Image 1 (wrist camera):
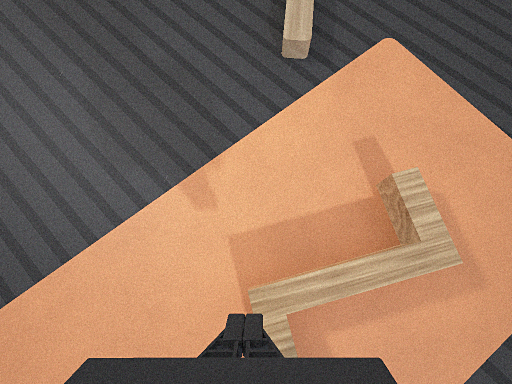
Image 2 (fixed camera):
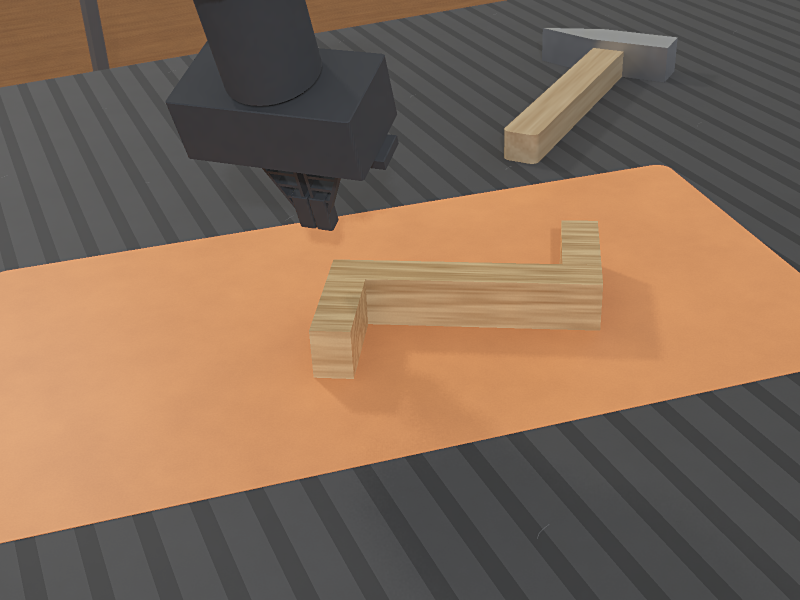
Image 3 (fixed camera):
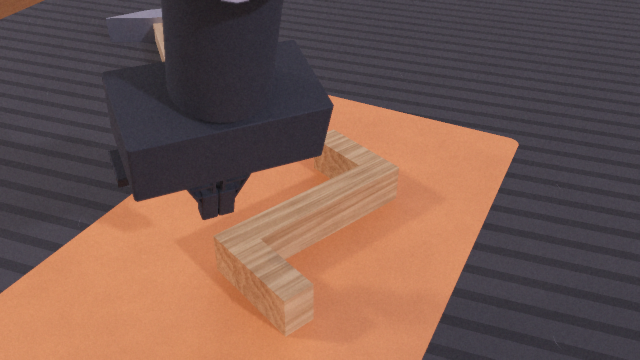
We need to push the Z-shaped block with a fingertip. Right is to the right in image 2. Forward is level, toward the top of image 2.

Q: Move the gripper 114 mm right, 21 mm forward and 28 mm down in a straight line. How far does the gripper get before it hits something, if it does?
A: All the way
